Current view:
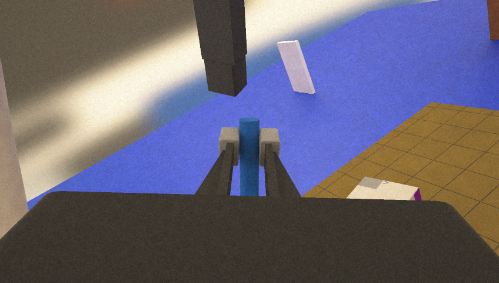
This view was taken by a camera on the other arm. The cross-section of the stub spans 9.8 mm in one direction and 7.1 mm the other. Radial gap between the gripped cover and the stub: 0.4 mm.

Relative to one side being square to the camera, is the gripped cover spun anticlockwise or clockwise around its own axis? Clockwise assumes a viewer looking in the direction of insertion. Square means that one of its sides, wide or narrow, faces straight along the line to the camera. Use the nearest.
Clockwise
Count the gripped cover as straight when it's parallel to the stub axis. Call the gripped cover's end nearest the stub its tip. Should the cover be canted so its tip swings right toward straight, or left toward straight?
Left
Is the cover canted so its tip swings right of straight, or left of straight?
Right
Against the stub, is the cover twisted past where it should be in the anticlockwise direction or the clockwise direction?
clockwise
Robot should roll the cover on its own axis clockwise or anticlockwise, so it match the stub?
anticlockwise
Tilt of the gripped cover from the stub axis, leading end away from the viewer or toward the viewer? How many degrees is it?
Away, 21 degrees
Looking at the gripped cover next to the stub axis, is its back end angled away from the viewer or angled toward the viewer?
Toward
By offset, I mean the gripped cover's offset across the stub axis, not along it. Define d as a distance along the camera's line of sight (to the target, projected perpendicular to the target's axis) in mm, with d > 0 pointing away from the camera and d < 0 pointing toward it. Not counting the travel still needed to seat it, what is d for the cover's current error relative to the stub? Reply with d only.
20.5
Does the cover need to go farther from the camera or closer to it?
Closer to the camera, by 20.5 mm.
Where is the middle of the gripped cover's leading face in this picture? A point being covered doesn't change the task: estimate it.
(227, 87)
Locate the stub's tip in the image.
(249, 119)
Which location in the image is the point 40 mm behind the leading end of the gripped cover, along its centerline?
(219, 9)
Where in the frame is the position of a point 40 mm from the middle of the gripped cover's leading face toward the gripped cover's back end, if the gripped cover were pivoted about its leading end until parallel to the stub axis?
(226, 5)
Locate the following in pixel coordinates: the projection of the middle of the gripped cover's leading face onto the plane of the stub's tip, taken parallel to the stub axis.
(228, 109)
